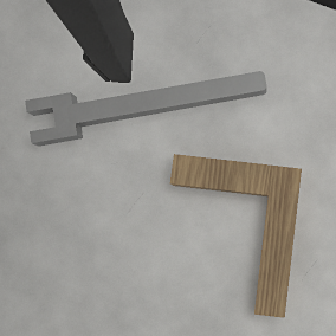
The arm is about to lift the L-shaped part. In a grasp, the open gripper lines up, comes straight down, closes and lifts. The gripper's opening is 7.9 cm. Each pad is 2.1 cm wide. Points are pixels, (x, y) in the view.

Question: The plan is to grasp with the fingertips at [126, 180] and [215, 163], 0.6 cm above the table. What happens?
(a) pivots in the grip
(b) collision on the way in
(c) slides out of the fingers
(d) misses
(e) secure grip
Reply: b
